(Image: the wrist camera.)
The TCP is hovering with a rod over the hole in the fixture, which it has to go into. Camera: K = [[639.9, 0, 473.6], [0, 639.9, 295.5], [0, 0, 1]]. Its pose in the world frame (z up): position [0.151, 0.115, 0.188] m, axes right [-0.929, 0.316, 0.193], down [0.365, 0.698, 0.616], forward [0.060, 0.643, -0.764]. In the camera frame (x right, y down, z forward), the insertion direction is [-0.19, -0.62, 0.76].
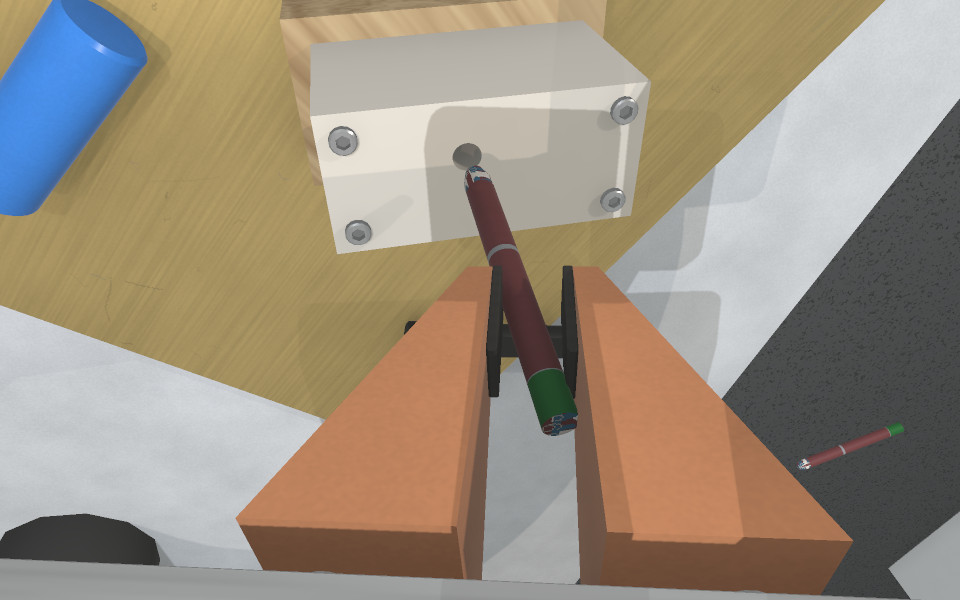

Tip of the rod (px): (474, 173)
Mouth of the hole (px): (467, 156)
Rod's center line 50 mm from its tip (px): (540, 364)
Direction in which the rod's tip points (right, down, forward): [-0.20, -0.71, 0.68]
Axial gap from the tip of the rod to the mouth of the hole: 7.7 mm
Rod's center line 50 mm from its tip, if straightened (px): (541, 335)
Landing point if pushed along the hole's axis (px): (467, 156)

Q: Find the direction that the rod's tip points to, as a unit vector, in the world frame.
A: [-0.03, -0.12, -0.99]

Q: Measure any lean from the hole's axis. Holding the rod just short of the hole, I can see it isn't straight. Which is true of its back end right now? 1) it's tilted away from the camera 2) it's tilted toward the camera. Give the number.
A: 1

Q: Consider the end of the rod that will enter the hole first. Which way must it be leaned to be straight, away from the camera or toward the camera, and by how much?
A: Away from the camera, 7°
